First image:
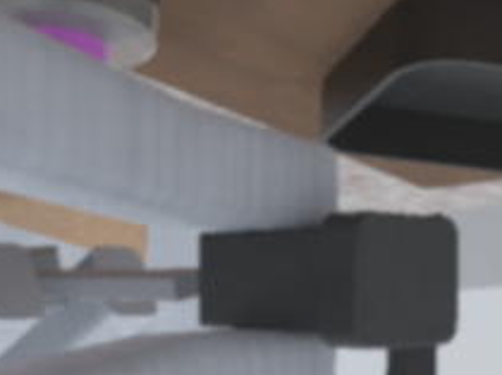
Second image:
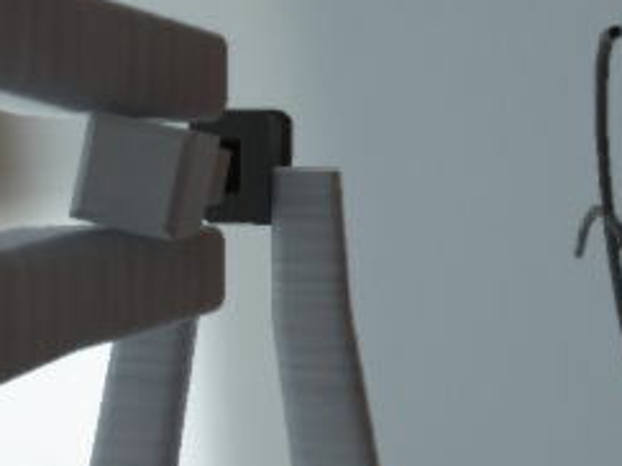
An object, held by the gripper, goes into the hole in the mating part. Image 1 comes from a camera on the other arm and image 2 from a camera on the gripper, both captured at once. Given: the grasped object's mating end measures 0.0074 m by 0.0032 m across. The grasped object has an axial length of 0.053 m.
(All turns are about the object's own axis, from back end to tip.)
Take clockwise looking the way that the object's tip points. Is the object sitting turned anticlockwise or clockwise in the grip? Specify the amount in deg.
clockwise, 11.3°
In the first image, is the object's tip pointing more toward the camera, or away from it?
toward
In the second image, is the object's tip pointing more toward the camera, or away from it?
away
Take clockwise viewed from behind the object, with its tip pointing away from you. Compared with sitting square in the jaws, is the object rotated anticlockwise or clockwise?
clockwise
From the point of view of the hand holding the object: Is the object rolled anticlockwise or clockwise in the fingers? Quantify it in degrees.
clockwise, 11.3°
